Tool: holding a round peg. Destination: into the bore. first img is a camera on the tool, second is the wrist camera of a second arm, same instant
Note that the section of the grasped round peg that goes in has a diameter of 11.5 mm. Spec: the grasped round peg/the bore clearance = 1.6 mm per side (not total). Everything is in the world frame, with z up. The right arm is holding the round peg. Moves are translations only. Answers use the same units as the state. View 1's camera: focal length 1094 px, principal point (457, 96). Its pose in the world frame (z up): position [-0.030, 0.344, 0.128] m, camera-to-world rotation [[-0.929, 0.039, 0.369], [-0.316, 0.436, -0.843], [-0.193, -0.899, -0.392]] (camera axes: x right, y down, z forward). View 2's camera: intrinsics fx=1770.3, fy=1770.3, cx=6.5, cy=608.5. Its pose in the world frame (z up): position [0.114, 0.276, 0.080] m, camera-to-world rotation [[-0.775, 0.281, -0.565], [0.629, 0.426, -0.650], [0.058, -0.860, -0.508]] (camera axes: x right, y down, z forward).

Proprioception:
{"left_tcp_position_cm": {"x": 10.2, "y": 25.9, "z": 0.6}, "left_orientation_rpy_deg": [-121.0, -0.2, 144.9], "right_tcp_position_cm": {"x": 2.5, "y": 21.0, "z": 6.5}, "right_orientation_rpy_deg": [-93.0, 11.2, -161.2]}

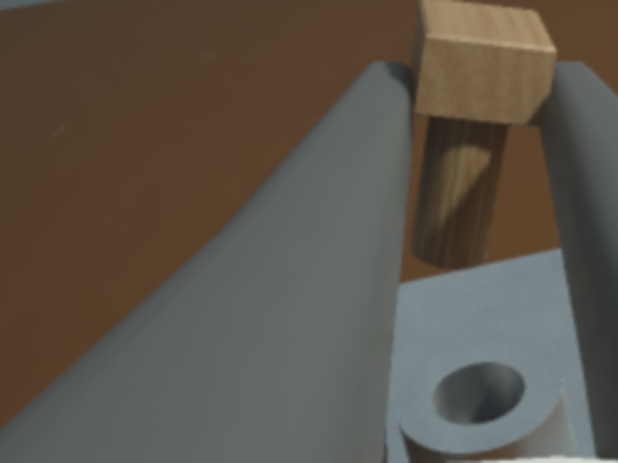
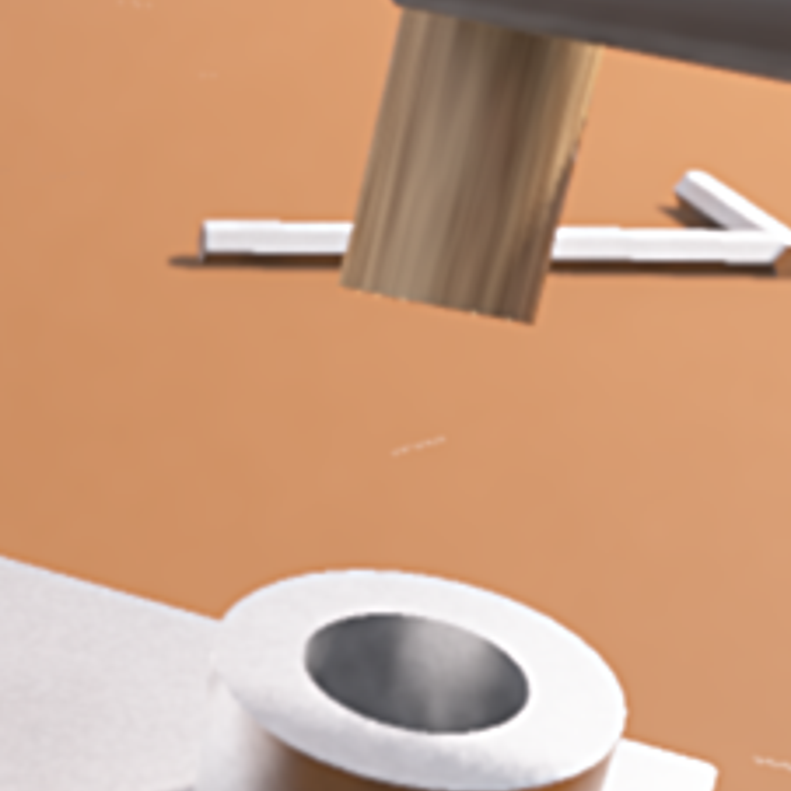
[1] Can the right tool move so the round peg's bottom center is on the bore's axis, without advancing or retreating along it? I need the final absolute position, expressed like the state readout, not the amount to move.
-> {"x": 2.4, "y": 21.3, "z": 6.5}
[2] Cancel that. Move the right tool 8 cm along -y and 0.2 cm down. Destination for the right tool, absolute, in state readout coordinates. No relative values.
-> {"x": 2.5, "y": 13.0, "z": 6.3}
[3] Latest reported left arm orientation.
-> [-121.0, -0.2, 144.9]
